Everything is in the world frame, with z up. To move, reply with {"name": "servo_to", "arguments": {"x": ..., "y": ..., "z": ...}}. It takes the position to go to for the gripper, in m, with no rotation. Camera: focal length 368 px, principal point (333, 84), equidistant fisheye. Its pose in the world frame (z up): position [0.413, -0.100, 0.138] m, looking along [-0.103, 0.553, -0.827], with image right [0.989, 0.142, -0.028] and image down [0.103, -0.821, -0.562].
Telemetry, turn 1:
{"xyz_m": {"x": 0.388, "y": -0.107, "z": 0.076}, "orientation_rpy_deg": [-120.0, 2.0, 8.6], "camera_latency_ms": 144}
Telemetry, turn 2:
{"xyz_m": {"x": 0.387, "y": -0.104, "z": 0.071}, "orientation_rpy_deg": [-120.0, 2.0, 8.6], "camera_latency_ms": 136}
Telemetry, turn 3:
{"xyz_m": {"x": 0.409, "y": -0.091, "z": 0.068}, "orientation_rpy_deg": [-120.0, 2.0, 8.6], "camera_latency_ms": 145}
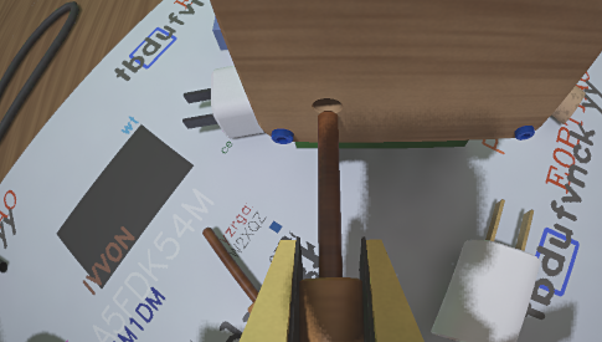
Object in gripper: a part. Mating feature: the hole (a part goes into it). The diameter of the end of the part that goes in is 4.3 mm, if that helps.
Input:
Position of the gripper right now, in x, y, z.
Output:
{"x": 0.409, "y": -0.091, "z": 0.068}

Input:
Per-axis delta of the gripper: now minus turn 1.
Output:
{"x": 0.021, "y": 0.016, "z": -0.008}
